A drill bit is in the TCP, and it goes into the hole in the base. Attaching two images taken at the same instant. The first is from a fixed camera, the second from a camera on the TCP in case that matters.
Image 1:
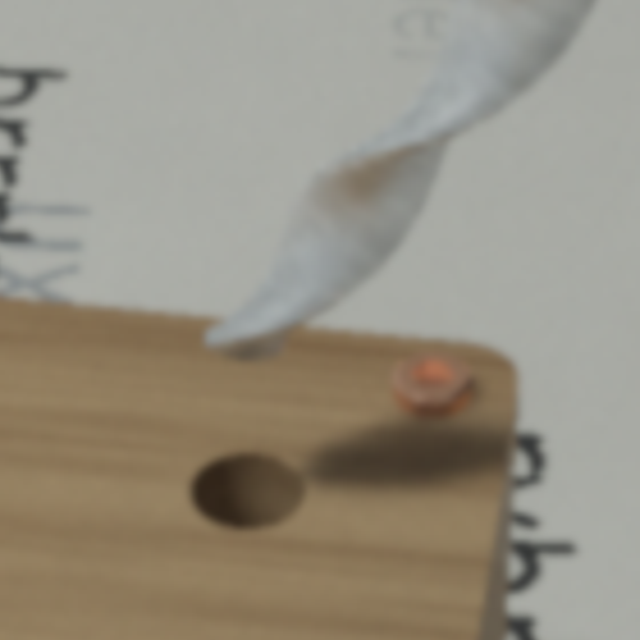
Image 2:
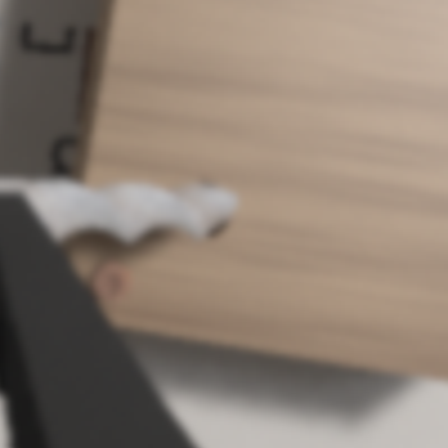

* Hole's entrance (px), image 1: (247, 491)
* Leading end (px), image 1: (245, 341)
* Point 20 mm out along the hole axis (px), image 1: (245, 239)
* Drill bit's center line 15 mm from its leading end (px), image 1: (383, 177)
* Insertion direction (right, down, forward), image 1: [-0.02, 0.79, 0.62]
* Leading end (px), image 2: (216, 212)
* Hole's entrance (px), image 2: (203, 210)
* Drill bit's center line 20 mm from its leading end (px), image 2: (138, 212)
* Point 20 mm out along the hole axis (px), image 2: (224, 214)
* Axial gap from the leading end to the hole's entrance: 12 mm
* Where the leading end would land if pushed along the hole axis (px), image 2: (204, 210)
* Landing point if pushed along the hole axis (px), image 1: (246, 491)
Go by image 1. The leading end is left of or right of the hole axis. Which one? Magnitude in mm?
0 mm
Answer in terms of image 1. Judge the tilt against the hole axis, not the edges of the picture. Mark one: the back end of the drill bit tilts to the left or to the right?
right
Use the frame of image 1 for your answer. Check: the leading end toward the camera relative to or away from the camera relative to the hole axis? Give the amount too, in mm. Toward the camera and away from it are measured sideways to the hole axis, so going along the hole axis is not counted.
0 mm
